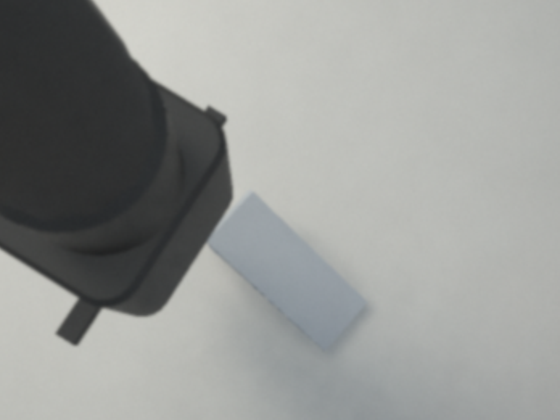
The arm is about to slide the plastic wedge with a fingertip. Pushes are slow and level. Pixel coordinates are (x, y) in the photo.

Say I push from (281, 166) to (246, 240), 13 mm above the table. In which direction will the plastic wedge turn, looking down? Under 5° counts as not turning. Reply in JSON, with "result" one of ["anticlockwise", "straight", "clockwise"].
{"result": "anticlockwise"}
